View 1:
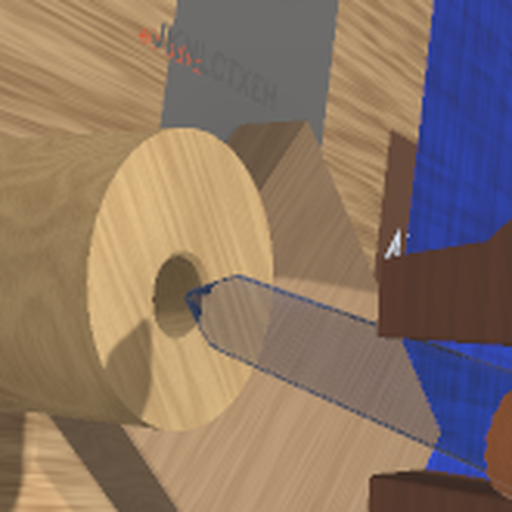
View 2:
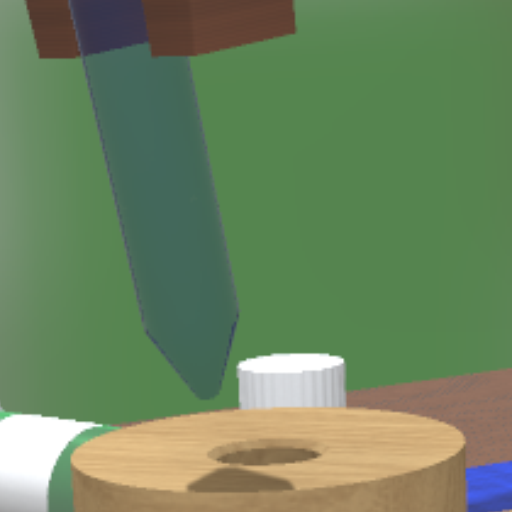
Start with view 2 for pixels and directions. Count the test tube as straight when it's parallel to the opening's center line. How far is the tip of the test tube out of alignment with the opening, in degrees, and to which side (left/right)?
8 degrees, right

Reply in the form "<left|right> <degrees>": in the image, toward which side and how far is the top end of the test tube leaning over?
left 8

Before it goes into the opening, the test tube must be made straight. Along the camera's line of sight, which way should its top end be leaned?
Away from the camera

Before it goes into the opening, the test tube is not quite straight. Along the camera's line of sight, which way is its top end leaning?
Toward the camera

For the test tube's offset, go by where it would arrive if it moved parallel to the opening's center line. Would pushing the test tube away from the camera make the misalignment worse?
No

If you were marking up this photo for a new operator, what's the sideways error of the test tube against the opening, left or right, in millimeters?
Left, 7.1 mm

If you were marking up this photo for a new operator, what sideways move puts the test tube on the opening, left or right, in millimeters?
Right, 7.1 mm
